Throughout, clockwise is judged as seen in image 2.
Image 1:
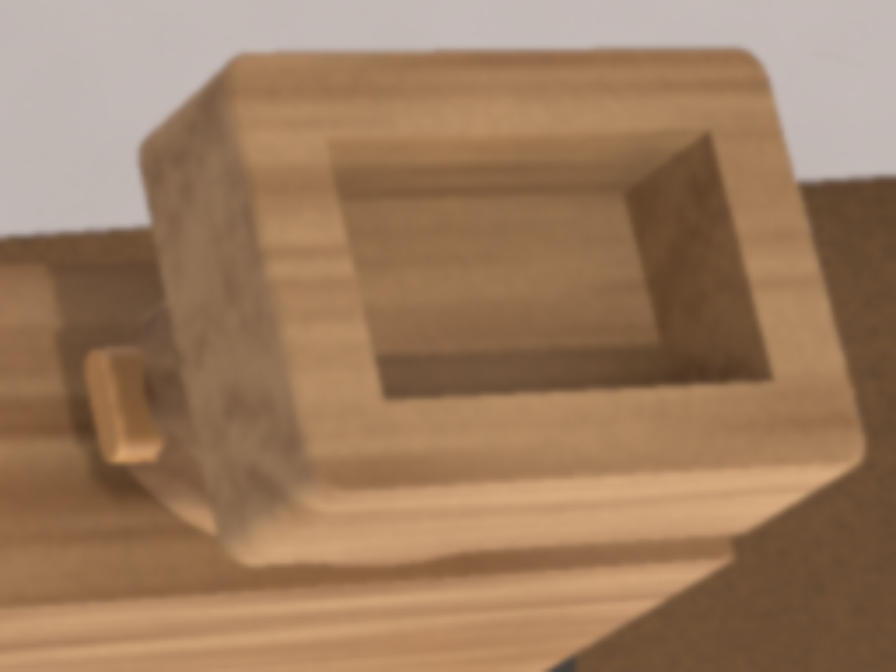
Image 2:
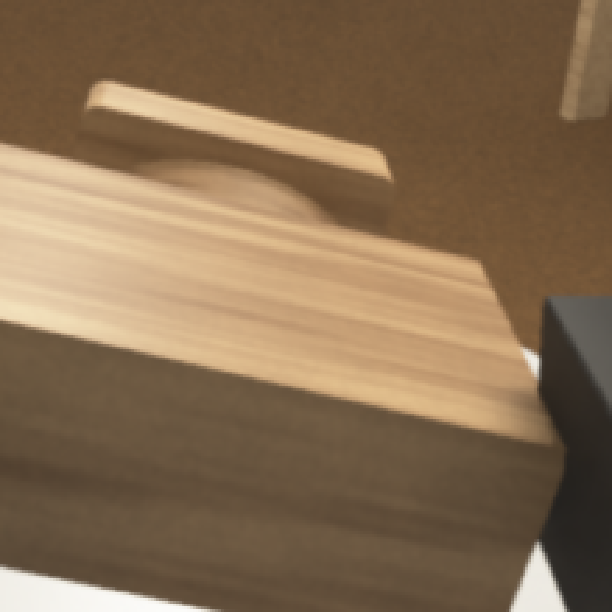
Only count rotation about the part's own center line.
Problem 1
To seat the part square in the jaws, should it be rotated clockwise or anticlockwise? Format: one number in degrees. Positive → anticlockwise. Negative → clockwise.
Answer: 15
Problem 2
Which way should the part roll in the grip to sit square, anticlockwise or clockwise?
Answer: anticlockwise
